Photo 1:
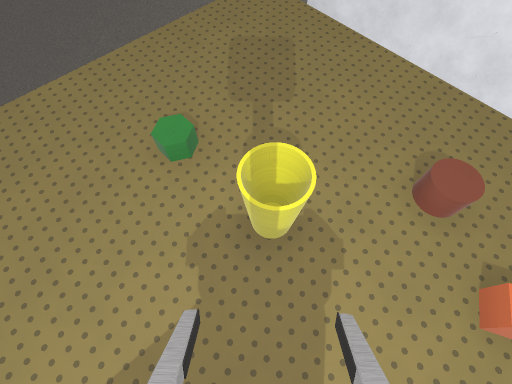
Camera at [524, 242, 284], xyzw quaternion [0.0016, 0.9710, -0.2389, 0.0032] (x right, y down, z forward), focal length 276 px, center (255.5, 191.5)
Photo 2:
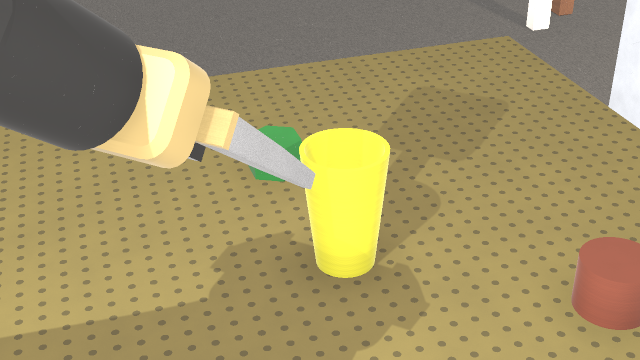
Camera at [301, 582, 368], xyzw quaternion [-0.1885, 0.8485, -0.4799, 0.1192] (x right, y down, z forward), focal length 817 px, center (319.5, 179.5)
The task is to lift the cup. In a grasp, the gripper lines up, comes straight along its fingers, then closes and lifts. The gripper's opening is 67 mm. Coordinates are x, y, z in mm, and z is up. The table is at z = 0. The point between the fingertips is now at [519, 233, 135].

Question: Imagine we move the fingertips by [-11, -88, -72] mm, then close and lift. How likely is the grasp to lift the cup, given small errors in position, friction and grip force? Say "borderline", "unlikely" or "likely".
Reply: borderline
